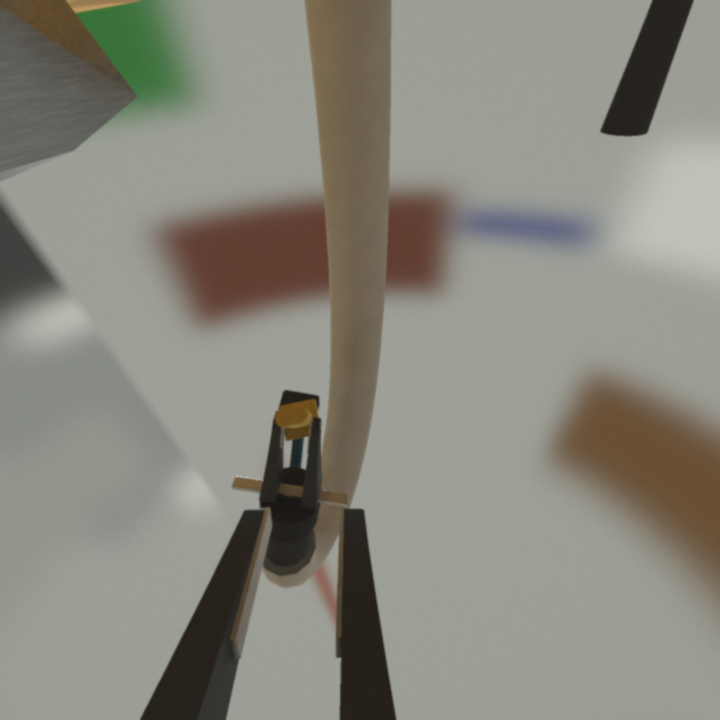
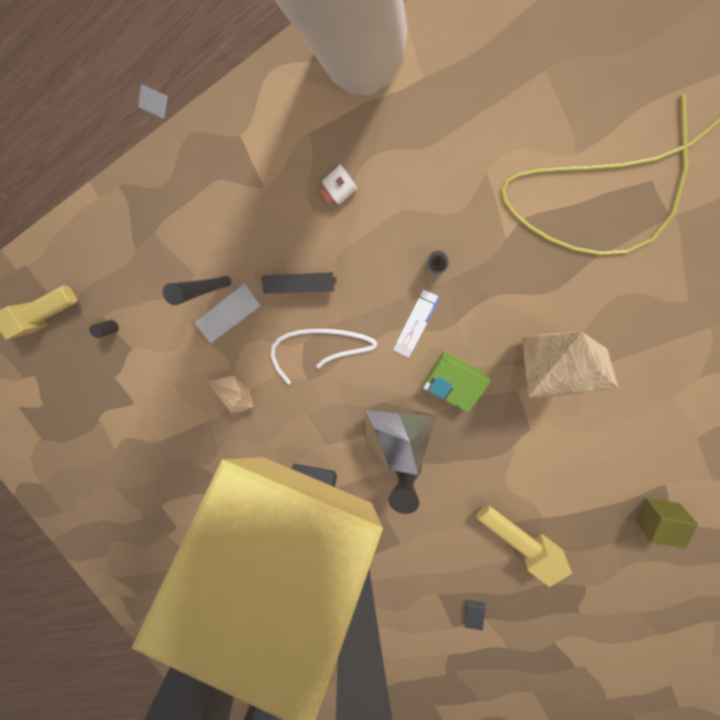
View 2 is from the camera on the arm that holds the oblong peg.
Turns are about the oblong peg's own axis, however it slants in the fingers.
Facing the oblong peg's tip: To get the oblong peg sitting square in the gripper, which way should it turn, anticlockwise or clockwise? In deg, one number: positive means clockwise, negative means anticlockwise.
+22
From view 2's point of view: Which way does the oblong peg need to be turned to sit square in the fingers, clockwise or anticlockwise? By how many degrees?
22° anticlockwise
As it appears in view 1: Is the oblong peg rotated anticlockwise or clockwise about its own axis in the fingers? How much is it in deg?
22° anticlockwise
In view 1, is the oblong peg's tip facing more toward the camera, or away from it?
Toward
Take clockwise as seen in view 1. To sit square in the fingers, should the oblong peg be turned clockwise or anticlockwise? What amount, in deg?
22° clockwise
